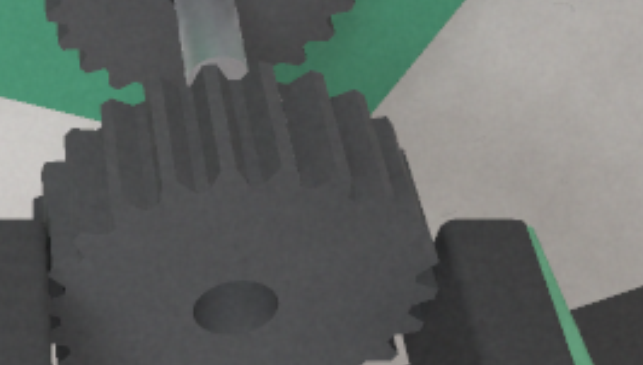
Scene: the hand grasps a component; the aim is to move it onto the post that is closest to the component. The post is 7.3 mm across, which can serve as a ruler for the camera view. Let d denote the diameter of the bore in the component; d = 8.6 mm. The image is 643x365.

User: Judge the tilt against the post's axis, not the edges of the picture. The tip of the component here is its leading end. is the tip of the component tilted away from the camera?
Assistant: yes
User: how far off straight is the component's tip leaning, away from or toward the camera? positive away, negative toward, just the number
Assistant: +3°
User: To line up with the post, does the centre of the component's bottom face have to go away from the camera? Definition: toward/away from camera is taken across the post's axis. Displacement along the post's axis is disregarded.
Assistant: Yes
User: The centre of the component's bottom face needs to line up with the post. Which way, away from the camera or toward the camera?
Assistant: Away
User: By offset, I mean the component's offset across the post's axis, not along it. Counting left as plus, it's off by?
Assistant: 2 mm
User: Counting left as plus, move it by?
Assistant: -2 mm
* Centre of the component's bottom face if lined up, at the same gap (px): [239, 210]
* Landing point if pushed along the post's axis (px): [196, 73]
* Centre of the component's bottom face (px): [217, 204]
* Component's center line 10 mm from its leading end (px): [229, 274]
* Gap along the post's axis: 20 mm
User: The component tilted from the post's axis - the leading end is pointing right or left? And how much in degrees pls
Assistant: Left, 1°
